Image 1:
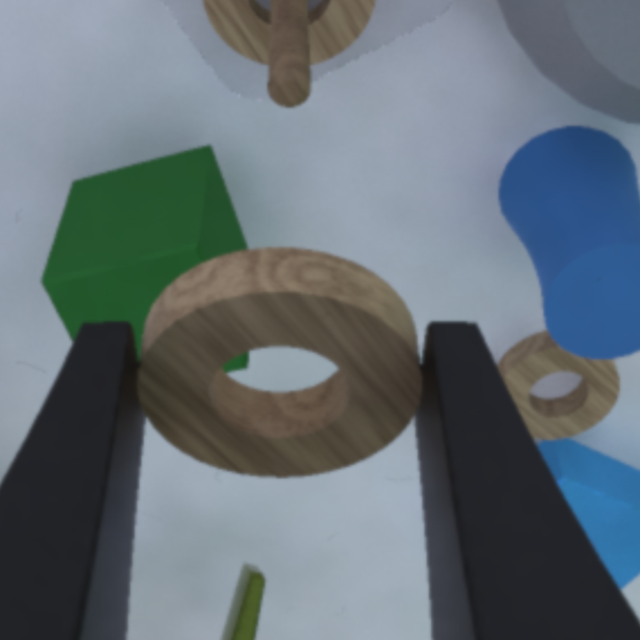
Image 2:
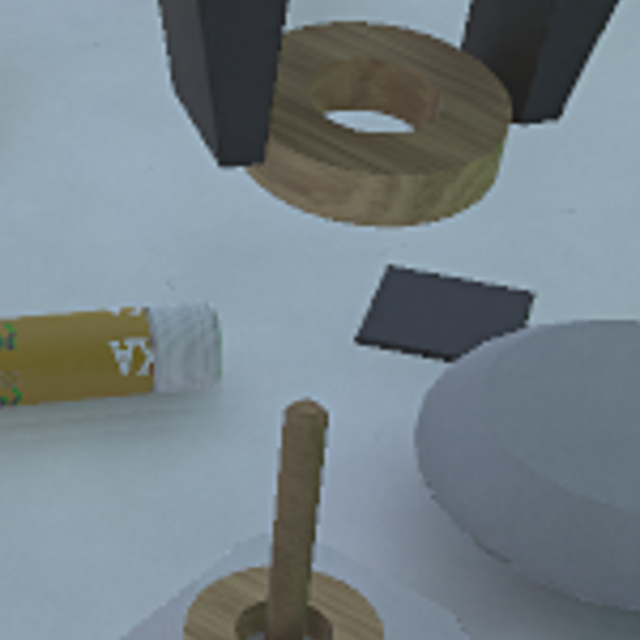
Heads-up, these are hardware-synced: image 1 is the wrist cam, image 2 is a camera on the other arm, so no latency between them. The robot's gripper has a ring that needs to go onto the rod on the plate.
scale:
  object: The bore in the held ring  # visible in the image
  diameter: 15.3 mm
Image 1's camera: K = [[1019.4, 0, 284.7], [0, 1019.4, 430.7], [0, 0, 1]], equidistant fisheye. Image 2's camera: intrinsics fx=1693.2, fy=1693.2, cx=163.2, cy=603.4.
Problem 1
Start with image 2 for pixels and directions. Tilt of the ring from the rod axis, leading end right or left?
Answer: left
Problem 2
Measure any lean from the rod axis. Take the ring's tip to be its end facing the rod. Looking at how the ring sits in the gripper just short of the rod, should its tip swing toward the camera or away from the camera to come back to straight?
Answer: Its tip should swing 6° toward the camera.
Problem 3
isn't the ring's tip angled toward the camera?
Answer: no
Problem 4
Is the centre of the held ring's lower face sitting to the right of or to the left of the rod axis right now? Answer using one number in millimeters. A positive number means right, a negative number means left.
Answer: 3.8
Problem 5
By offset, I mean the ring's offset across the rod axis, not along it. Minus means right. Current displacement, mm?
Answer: -3.8 mm
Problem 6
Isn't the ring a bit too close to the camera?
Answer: Yes
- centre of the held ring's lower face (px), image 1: (280, 348)
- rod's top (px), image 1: (289, 92)
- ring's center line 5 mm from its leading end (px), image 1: (279, 381)
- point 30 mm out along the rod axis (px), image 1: (289, 202)
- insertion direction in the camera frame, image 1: [0.00, -0.71, 0.71]
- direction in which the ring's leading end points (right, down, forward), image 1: [0.00, -0.78, 0.62]
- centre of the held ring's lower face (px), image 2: (364, 147)
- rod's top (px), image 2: (306, 406)
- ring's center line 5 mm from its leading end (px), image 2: (371, 109)
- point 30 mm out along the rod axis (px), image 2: (326, 213)
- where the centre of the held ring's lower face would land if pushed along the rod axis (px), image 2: (330, 452)
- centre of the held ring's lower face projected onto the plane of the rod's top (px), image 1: (282, 155)
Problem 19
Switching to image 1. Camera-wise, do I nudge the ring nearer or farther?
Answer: nearer
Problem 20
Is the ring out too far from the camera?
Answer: Yes
